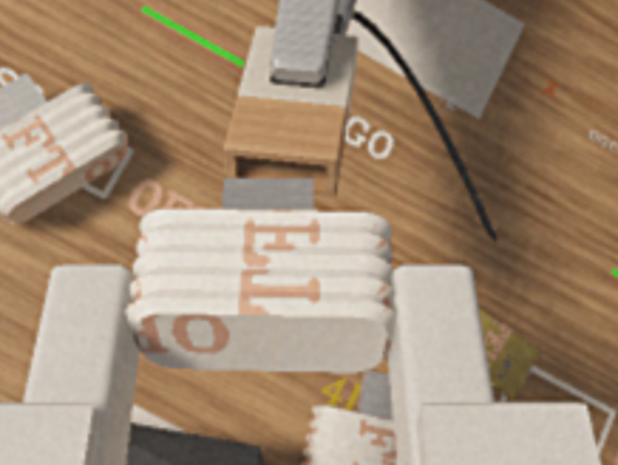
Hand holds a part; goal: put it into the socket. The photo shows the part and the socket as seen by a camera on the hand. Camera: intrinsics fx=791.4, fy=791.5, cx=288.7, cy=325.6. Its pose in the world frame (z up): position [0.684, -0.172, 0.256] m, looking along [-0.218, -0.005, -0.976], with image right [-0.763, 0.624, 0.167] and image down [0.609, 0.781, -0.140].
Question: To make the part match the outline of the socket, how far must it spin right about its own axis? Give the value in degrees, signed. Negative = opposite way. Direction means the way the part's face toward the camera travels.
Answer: 0
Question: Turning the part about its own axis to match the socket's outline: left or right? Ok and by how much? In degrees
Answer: 0°
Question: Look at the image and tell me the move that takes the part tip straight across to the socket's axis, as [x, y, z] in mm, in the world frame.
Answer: [1.0, 3.6, -7.4]
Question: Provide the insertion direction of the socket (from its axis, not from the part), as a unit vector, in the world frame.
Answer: [-0.74, -0.56, -0.37]
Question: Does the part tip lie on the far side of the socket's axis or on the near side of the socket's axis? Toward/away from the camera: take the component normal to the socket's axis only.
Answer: near side
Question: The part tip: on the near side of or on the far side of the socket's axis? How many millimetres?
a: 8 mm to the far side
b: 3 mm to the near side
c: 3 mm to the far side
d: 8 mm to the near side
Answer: d
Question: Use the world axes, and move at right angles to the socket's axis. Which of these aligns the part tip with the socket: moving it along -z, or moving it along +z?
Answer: -z
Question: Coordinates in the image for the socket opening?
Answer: [280, 173]
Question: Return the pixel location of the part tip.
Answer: [269, 187]
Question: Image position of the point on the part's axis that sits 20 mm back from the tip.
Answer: [265, 269]
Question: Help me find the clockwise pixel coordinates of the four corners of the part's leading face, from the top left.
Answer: [226, 177], [311, 179], [311, 196], [228, 195]
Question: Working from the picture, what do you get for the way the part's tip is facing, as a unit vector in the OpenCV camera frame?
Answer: [0.03, -0.84, 0.54]
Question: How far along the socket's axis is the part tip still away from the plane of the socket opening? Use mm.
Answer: 12 mm
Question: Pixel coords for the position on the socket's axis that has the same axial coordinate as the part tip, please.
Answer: [271, 215]
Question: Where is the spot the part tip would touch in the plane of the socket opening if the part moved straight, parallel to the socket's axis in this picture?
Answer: [279, 144]
